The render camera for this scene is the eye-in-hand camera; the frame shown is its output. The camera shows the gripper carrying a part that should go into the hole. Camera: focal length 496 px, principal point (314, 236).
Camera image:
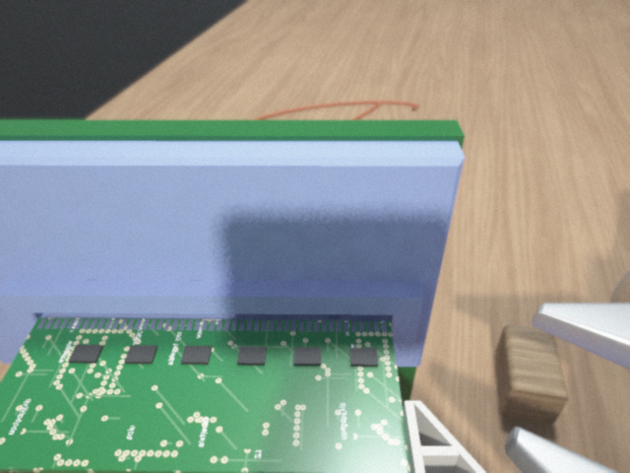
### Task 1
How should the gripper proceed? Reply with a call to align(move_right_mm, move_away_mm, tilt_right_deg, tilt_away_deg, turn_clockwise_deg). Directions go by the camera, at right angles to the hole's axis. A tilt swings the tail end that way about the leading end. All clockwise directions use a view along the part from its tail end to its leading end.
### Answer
align(-0.4, 0.1, 1, 0, 0)
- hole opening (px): (212, 319)
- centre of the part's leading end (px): (214, 321)
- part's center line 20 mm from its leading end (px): (199, 384)
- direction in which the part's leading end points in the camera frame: [0.02, -0.63, 0.78]
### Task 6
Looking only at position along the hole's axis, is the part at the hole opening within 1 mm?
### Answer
yes
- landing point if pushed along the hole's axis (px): (214, 319)
